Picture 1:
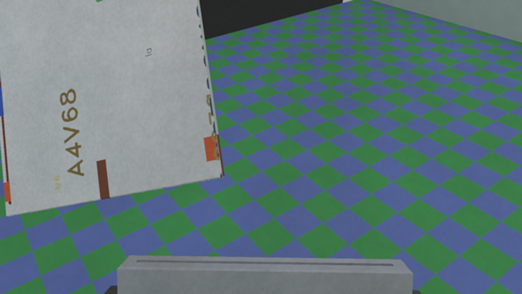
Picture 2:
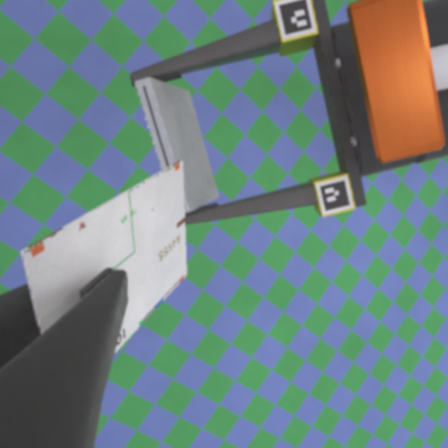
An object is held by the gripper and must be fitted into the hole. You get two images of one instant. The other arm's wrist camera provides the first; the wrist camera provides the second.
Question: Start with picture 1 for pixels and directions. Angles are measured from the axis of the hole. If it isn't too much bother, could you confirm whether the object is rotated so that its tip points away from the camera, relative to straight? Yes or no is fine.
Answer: No
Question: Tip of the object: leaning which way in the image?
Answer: Right
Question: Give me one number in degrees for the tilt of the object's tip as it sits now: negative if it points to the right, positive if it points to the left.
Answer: -7.1°
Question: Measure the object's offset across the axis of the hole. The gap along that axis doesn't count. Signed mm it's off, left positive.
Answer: 32.4 mm
